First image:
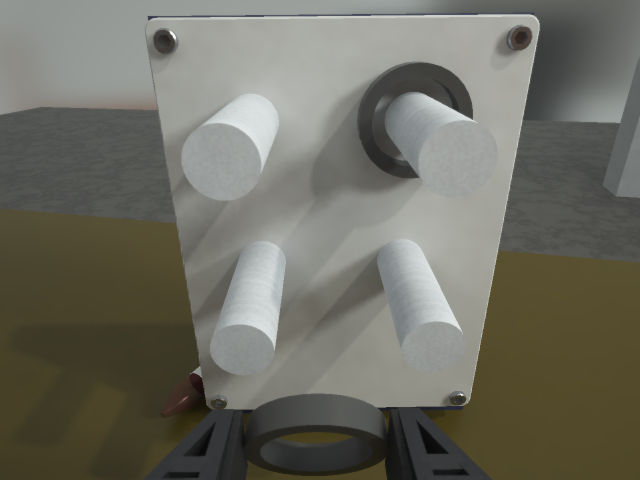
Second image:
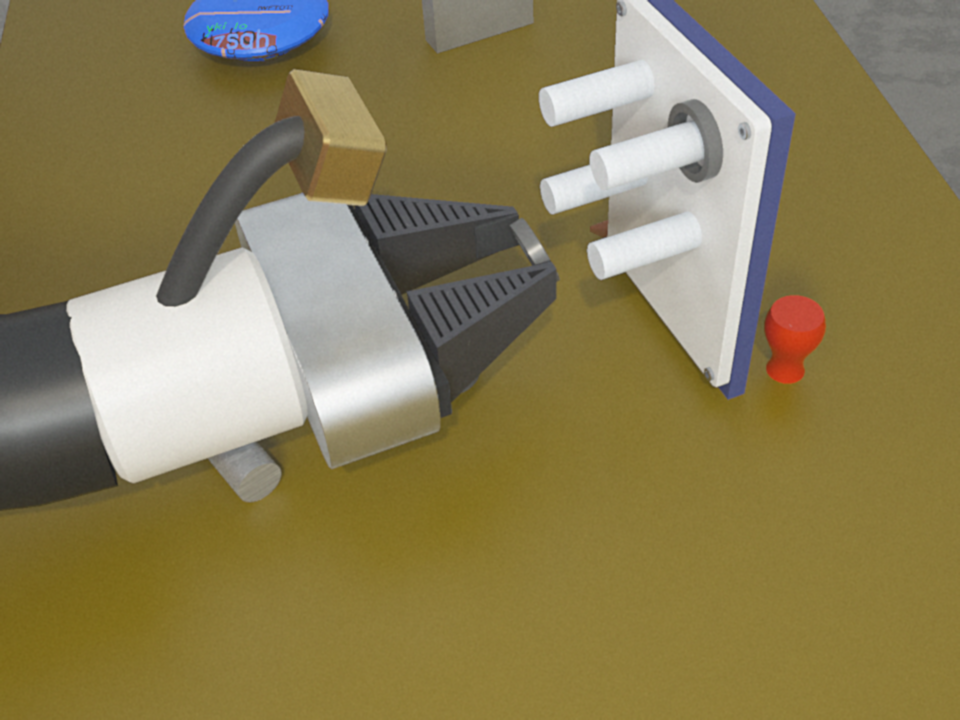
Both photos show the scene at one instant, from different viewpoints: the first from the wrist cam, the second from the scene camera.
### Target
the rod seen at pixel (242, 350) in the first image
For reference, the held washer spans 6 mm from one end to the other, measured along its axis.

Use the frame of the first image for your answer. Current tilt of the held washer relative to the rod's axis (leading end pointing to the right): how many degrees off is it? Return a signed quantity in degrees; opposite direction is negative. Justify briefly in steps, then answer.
Leading end at (316, 423)
10 mm back along its center line: (316, 473)
If it were straight, that would be at (316, 465)
The difference has a component of 2.0 px to the right
At about 4.92 px/mm, that's 2.0 / 4.92 = 0.4 mm
Its back end leans asin(0.4 / 10) = 2° that way, so its leading end points to the left
=> -2
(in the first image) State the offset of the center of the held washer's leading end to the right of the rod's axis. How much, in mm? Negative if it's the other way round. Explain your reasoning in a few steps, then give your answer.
Leading end at (316, 423), rod at (242, 350)
Gap along the axis ≈ 11.4 mm
Pushed straight on, it lands at (316, 385)
Its miss has a component of 77.2 px to the right
Scale that way ≈ 4.18 px/mm
Offset = 77.2 / 4.18 = 18.5 mm
=> 18.5
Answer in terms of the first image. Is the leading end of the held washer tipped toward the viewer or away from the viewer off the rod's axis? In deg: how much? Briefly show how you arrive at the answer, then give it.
If it were straight, the held washer would be seen about 49° from end-on
It's seen about 69° from end-on
Its back end leans 69 - 49 = 20° away from the viewer, so its leading end points toward the viewer
=> toward, 20 degrees
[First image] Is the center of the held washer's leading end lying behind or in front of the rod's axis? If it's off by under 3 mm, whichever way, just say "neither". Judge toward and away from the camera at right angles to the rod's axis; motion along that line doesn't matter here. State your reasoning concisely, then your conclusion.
The first image: leading end at (316, 423), rod at (242, 350)
The second image: leading end at (541, 248), rod at (548, 196)
Let g be the gap along the axis, d the offset away from the first image's camera, and s the offset to the right in the first image
s ≈ 18.5 mm
In the first image it looks 12.2 mm out along the axis: 0.66 g + 0.75 d - 0.1 s = 12.2
In the second image it looks 9.0 mm out along the axis: 0.95 g + 0.25 d - 0.21 s = 9.0
Solving: g = 11.2 mm, d = 8.8 mm
=> behind
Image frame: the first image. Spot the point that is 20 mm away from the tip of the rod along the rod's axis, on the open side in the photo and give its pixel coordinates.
(226, 420)
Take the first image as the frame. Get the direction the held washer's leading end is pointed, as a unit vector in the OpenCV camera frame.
[-0.01, -0.70, 0.71]
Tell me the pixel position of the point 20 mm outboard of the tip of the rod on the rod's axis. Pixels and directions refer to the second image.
(504, 210)
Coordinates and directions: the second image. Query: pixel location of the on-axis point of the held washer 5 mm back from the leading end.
(530, 255)
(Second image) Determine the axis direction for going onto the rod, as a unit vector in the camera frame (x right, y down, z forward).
[0.92, -0.32, 0.22]
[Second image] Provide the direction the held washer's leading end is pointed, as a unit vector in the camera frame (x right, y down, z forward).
[0.85, -0.52, -0.04]
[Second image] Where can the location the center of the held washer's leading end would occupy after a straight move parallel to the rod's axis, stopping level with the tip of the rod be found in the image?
(565, 240)
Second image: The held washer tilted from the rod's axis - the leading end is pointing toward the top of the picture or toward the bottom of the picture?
up
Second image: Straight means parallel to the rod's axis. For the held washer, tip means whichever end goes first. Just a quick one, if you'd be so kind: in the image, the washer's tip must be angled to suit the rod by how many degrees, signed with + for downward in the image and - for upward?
+14°
